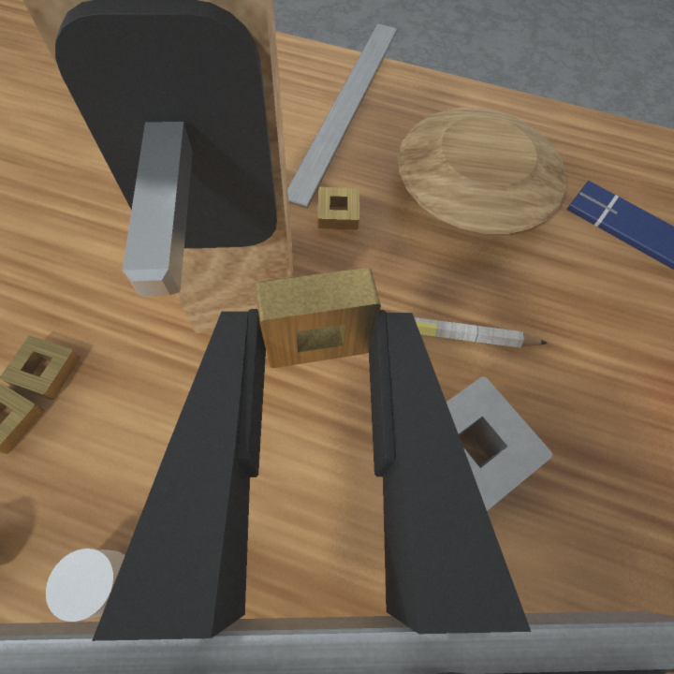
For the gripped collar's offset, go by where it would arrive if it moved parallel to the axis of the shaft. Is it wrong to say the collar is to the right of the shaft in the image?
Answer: No
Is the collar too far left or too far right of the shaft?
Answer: right
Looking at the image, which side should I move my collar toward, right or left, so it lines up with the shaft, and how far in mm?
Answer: Left, 32 mm
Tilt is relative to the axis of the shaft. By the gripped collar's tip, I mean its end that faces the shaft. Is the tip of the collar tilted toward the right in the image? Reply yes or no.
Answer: no
